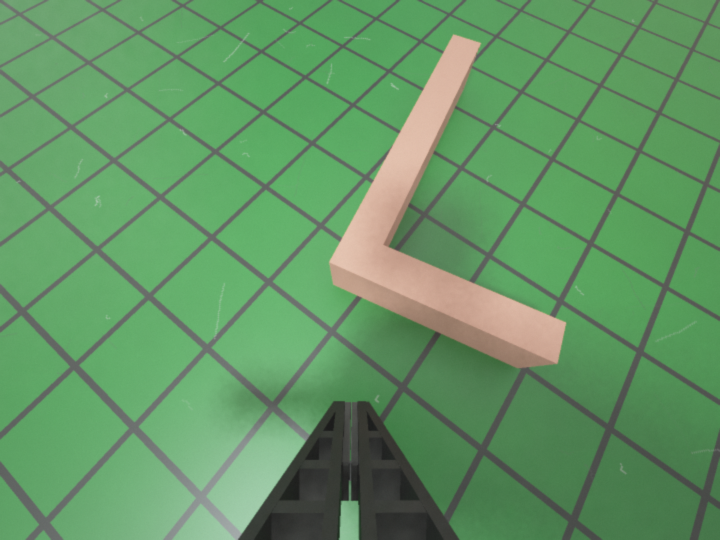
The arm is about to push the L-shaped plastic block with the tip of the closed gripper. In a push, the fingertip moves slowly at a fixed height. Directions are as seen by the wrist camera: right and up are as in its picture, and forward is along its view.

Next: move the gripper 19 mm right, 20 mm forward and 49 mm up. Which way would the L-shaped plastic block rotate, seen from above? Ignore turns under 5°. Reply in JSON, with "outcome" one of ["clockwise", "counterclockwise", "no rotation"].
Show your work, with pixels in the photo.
The push goes from (351, 415) to (401, 265).
In the photo, it goes mostly up.
The center of mass is at (424, 197). Projected to the push's height, it's at (427, 188).
The push's line passes through the center of mass.
Pushing up, through the center of mass, slides it with almost no turn.
Answer: {"outcome": "no rotation"}
